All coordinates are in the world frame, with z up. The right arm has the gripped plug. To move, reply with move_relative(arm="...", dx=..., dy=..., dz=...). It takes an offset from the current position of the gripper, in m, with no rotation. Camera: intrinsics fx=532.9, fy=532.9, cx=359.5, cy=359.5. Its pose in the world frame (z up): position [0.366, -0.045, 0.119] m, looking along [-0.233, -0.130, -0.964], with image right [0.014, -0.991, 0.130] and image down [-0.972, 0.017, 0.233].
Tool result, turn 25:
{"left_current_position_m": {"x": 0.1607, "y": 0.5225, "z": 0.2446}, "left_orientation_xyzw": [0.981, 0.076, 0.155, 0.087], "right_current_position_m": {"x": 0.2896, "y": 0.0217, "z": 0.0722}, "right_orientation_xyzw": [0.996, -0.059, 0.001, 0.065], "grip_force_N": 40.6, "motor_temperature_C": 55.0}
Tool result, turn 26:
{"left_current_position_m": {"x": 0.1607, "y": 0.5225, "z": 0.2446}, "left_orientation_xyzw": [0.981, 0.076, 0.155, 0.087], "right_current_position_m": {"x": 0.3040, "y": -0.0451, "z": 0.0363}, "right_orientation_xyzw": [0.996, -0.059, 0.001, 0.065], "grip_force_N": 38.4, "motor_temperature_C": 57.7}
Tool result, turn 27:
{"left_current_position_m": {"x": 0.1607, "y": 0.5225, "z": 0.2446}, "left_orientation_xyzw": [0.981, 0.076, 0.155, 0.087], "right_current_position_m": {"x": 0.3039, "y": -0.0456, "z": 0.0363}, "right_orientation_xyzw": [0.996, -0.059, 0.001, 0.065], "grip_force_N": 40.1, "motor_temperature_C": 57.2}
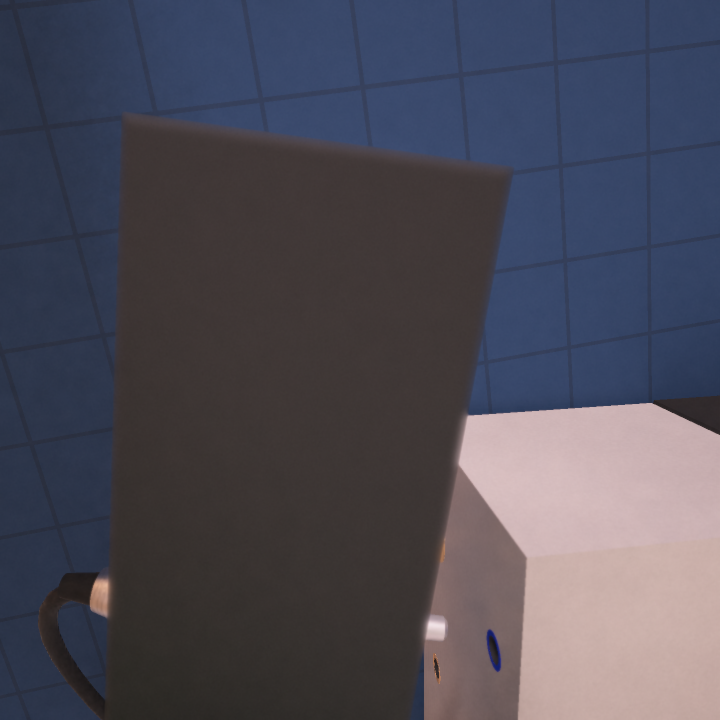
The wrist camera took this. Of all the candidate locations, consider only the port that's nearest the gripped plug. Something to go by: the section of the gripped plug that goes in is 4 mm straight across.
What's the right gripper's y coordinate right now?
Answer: -0.0456

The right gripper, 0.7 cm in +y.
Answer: move_relative(arm="right", dx=0.0000, dy=0.0070, dz=0.0000)
